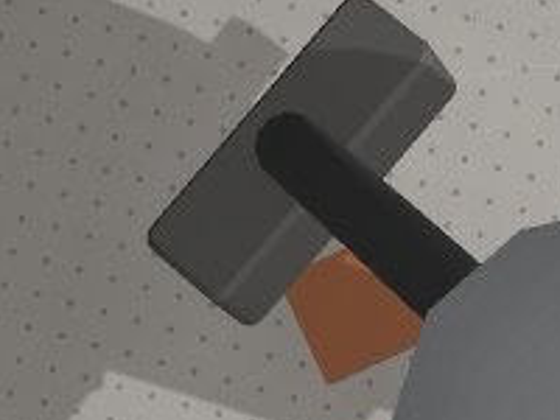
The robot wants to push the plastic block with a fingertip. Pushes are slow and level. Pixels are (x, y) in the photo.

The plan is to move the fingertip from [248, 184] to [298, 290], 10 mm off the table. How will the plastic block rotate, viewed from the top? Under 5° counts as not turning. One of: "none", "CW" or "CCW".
CCW
